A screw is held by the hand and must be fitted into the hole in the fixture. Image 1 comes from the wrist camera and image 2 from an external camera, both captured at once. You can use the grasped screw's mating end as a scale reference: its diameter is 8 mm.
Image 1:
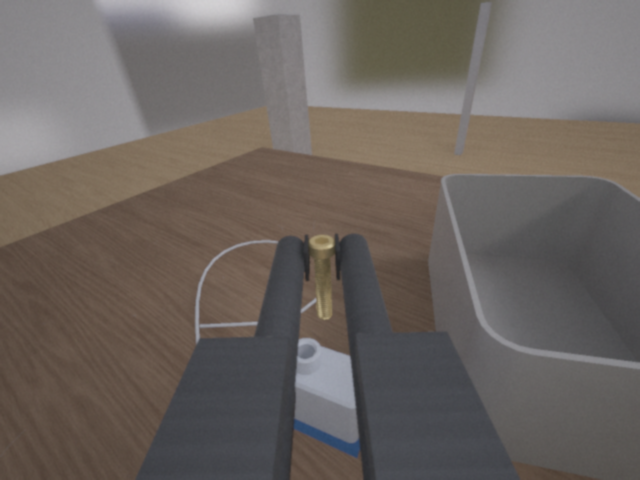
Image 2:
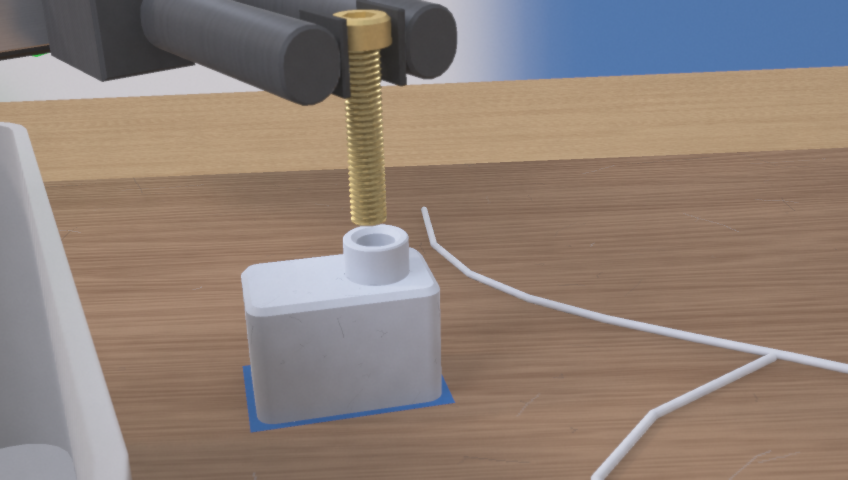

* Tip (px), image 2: (369, 220)
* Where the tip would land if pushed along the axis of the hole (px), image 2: (371, 266)
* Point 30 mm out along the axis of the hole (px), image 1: (301, 303)
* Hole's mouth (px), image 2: (375, 236)
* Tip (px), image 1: (324, 314)
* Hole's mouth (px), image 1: (305, 349)
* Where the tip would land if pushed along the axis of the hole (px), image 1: (325, 329)
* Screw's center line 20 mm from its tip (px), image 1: (323, 283)
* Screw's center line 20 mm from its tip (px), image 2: (364, 131)
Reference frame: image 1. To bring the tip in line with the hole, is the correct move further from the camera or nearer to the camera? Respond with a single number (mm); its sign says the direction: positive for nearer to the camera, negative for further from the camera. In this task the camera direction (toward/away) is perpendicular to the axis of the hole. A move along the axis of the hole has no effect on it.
12.2
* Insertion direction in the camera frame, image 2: [0.02, 0.91, 0.40]
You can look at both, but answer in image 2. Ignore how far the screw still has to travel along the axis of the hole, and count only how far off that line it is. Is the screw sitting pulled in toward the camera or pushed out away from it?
Pulled in toward the camera, 16.2 mm.
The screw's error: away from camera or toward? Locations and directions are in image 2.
Toward the camera.
